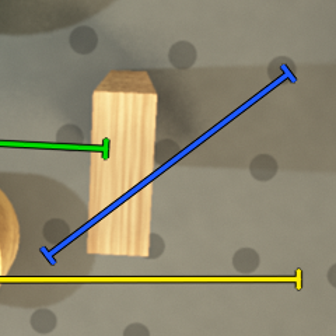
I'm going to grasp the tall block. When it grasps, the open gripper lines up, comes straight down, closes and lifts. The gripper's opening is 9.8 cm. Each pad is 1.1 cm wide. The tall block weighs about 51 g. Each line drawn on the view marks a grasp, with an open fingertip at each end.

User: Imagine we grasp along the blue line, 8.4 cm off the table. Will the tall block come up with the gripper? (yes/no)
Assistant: yes
